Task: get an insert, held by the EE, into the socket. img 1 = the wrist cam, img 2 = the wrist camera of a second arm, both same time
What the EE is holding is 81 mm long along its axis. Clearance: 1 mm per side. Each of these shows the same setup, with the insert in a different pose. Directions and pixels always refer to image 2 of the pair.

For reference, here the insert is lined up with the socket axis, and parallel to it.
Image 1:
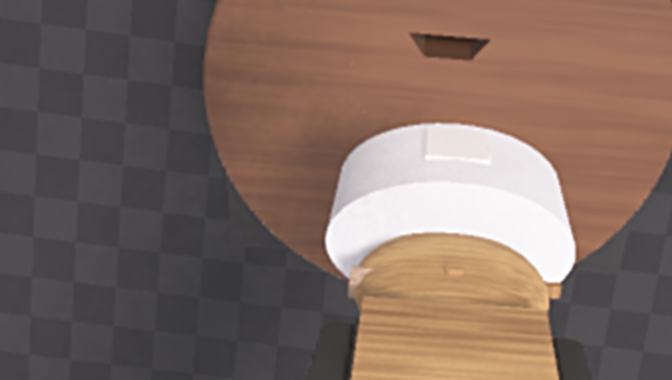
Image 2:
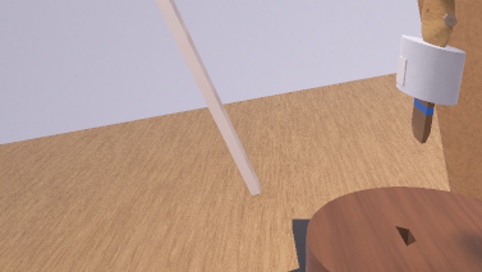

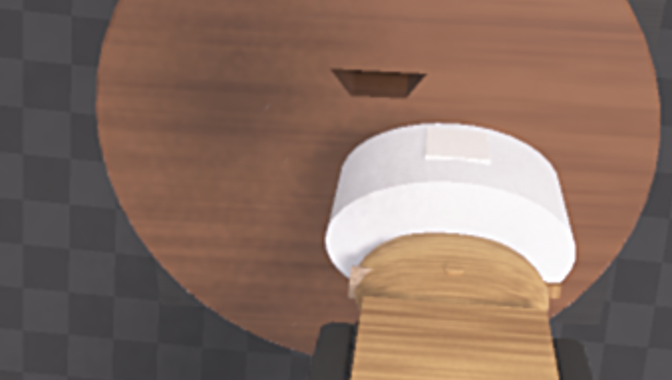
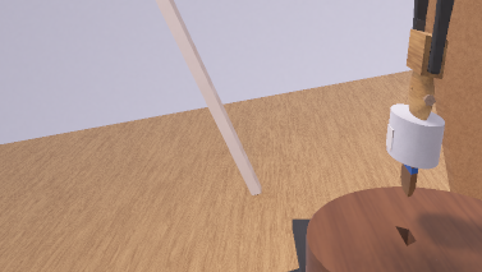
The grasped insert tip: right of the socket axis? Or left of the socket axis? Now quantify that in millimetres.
2.7 mm left
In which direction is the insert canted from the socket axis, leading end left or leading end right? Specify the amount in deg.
0 deg
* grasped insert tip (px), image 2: [407, 192]
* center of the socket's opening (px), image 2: [406, 235]
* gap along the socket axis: 17.7 mm
